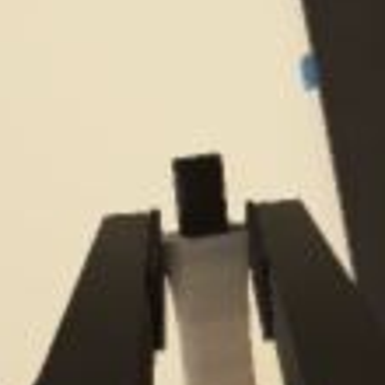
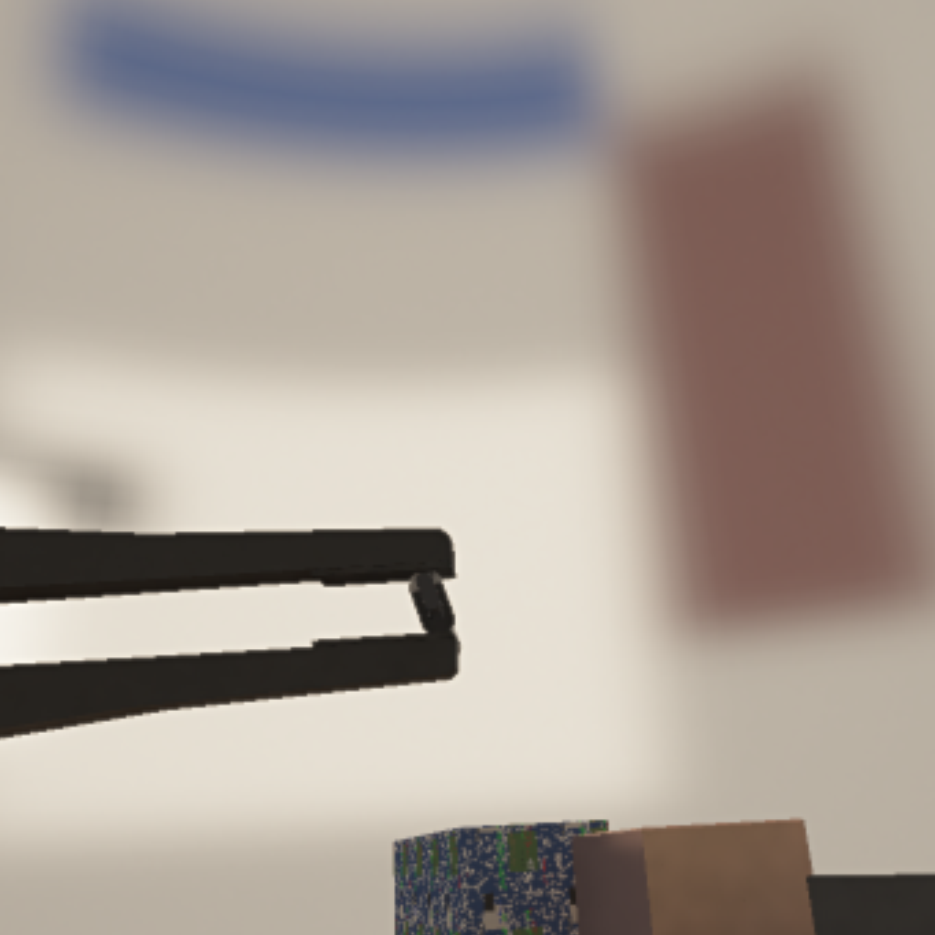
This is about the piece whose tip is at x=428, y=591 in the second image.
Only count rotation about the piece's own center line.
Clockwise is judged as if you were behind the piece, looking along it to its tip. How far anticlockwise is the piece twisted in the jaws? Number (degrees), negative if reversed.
-18

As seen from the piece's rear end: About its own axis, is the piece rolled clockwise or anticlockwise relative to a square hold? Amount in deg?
clockwise, 18°

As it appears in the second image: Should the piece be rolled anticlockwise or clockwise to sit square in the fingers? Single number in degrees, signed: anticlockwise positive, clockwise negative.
-18

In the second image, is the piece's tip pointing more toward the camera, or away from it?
toward
